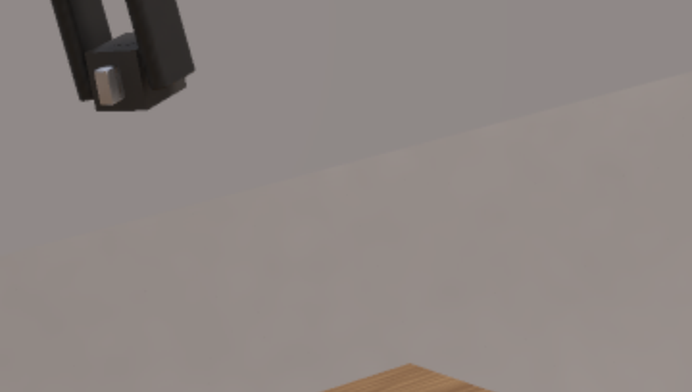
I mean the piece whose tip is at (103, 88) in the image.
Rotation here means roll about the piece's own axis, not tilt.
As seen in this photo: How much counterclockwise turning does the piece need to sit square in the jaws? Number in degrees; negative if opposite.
6.0
